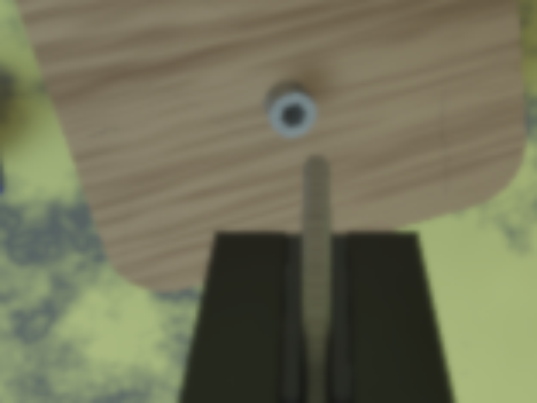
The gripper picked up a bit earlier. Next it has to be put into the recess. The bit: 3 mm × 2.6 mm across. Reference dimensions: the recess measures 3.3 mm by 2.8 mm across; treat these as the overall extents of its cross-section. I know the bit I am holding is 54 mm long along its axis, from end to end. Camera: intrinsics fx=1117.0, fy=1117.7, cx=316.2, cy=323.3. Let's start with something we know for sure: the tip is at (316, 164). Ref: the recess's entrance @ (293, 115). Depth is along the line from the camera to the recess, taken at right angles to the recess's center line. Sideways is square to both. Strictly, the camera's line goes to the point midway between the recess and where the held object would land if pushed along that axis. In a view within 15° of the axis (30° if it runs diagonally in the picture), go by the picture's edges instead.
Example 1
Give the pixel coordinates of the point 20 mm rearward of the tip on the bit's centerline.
(316, 277)
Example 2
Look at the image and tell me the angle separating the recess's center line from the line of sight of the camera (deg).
29
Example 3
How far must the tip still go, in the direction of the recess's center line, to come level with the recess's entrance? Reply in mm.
12.0 mm
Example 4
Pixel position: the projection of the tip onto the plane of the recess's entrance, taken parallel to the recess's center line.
(293, 115)
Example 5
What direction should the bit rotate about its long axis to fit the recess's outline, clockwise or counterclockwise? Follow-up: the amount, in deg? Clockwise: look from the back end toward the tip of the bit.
Unclear from this view: probably between 4° counterclockwise and 39° counterclockwise. A closer look or another angle would help.
